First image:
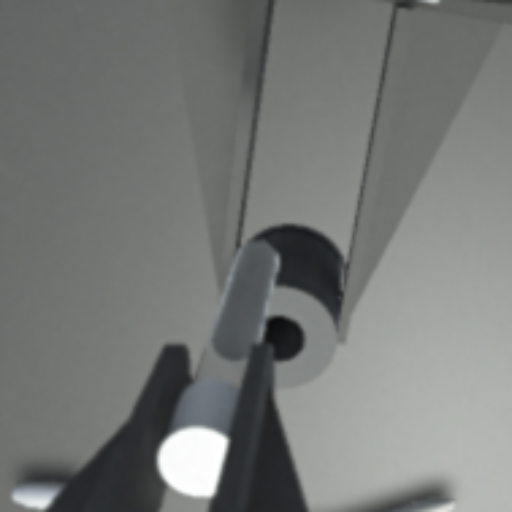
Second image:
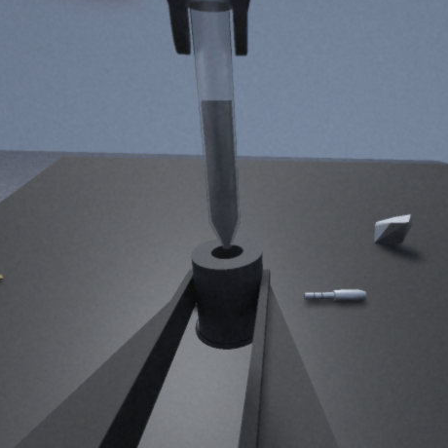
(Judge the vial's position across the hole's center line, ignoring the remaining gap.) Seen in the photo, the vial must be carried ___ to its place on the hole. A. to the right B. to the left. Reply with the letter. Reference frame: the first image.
A

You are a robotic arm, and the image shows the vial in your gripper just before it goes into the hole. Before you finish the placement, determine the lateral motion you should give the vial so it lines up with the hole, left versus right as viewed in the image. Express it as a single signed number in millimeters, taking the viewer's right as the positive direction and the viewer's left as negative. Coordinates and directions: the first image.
+7.8 mm

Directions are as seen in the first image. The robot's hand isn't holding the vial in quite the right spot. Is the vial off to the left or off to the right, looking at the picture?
It's off to the left.

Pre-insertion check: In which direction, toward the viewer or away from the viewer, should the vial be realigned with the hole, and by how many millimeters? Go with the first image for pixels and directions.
Away from the viewer, 28.7 mm

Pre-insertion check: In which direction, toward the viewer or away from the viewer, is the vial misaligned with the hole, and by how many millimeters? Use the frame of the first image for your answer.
Toward the viewer, 28.7 mm
